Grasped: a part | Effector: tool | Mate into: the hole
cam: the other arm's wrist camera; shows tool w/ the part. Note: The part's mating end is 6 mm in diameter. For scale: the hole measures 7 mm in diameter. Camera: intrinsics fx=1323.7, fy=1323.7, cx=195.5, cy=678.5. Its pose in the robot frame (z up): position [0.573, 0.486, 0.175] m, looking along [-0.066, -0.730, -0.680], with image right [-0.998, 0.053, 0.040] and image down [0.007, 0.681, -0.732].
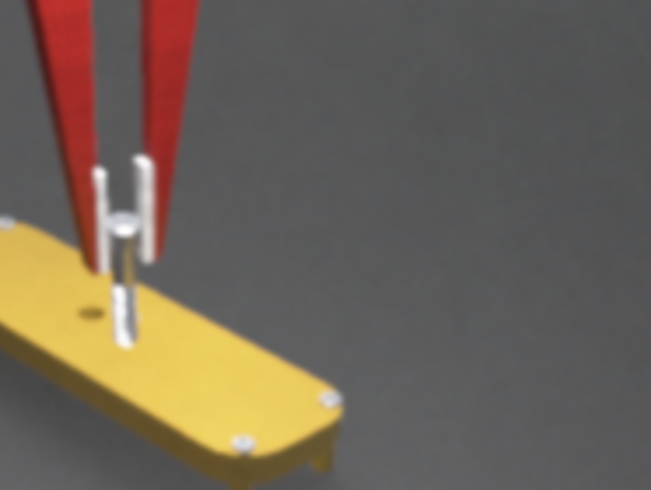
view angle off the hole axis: 62 deg
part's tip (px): [125, 339]
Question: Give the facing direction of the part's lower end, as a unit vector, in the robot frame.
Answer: [-0.03, 0.00, -1.00]
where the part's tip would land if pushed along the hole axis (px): [125, 346]
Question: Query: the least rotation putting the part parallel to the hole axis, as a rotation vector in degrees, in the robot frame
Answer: [0, -2, 0]
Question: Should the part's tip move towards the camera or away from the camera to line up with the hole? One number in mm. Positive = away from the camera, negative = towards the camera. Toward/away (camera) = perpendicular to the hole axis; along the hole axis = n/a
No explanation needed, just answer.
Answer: 16.4
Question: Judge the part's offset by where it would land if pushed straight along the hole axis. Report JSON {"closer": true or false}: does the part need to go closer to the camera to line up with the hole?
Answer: {"closer": false}
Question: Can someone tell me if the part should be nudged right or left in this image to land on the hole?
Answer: It should be nudged left.
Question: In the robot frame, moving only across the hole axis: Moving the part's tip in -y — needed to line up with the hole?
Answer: yes
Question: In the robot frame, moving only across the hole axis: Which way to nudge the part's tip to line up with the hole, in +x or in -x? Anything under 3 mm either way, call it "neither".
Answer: +x
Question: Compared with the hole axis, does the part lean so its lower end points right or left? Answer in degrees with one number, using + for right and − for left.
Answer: 2
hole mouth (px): [91, 313]
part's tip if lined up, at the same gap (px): [91, 306]
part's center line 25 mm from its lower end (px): [122, 238]
